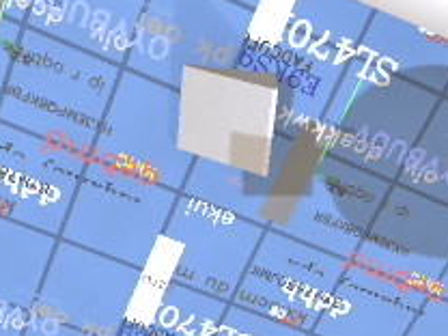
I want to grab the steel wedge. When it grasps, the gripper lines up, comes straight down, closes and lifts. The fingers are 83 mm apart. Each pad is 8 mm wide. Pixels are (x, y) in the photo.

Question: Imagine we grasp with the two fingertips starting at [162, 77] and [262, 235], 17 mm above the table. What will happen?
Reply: A finger catches its edge, and pushes it aside.
